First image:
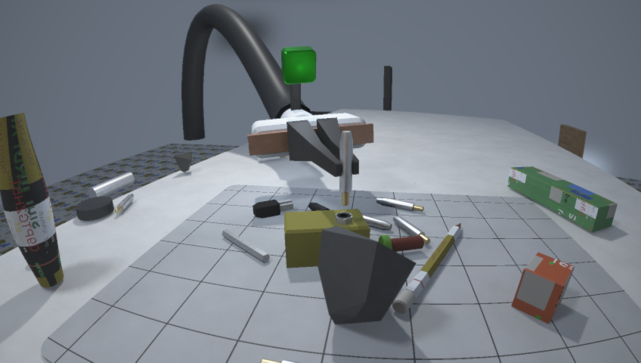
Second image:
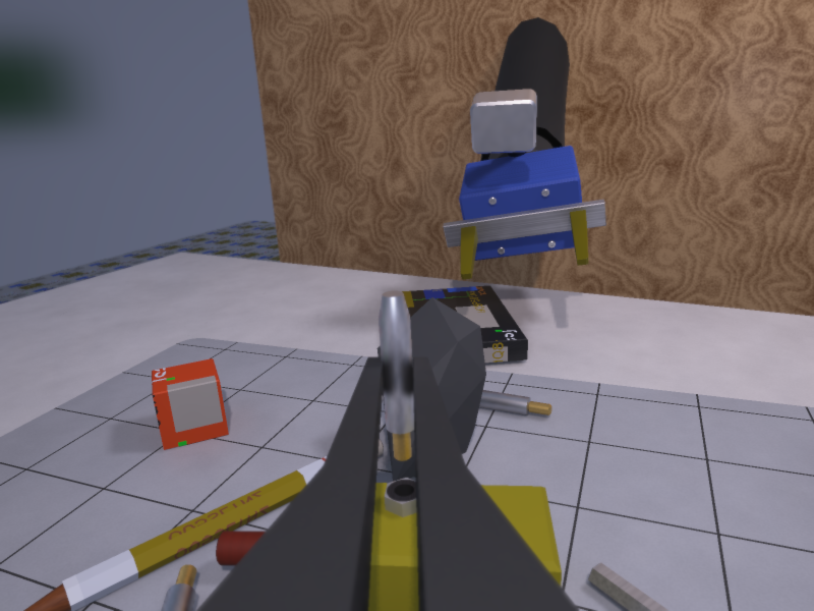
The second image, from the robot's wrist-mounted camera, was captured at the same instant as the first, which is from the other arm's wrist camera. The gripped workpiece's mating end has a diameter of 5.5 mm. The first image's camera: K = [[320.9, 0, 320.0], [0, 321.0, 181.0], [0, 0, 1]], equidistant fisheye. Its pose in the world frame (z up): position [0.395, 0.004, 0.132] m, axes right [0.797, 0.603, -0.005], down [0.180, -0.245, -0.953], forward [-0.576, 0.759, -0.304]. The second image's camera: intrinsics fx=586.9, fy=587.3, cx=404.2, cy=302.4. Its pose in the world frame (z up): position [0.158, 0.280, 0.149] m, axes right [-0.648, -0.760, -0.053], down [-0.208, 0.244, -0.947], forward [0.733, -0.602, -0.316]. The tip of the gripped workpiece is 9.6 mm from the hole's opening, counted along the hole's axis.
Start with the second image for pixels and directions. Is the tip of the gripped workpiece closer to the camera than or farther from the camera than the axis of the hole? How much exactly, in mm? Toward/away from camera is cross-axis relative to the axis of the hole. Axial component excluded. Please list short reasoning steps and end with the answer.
The second image: lower end at (402, 457), hole at (404, 490)
The first image: lower end at (345, 204), hole at (343, 215)
Let g be the gap along the axis, d the offset away from the second image's camera, and s the offset to the right in the second image
s ≈ 0.2 mm
In the second image it looks 9.5 mm out along the axis: 0.81 g + 0.59 d = 9.5
In the first image it looks 7.6 mm out along the axis: 0.92 g - 0.38 d - 0.13 s = 7.6
Solving: g = 9.5 mm, d = 3.0 mm
Answer: 3.0 mm farther
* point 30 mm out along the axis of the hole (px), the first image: (344, 176)
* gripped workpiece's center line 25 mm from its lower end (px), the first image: (346, 171)
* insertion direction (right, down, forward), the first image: [0.00, 0.95, 0.30]
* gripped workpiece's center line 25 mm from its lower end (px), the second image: (398, 384)
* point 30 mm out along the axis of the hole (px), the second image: (398, 402)
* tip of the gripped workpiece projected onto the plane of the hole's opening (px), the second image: (404, 484)
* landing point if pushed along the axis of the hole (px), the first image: (344, 217)
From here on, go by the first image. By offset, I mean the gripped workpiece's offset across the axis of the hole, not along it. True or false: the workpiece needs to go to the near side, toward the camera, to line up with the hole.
False
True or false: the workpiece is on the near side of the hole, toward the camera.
True
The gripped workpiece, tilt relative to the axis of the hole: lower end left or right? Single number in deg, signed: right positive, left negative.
0
